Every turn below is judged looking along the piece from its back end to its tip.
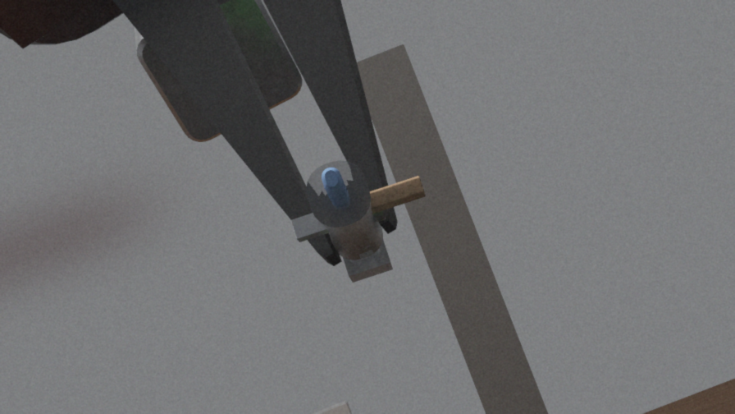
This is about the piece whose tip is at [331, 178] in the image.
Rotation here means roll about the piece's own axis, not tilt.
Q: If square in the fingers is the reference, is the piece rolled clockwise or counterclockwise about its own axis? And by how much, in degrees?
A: 11° counterclockwise
